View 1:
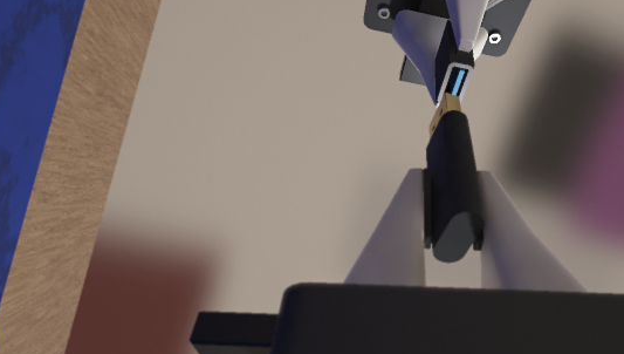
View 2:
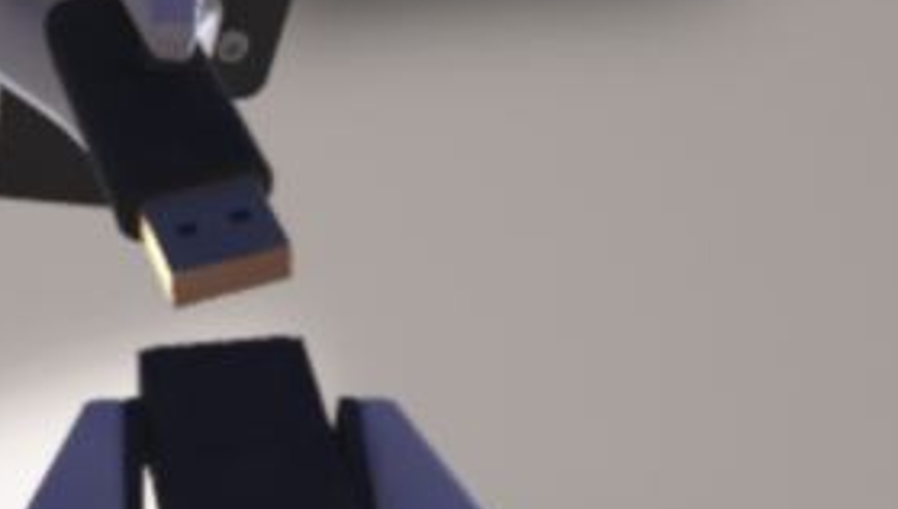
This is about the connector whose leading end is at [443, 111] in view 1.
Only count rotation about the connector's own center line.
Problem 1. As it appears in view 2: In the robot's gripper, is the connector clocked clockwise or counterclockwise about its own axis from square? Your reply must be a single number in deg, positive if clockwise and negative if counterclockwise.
-18.7

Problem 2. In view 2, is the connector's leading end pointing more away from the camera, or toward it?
toward
